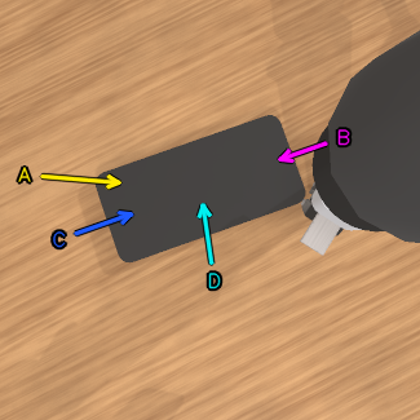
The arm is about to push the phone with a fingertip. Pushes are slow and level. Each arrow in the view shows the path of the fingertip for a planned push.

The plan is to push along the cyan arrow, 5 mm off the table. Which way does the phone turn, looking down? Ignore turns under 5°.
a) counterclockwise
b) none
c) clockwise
b
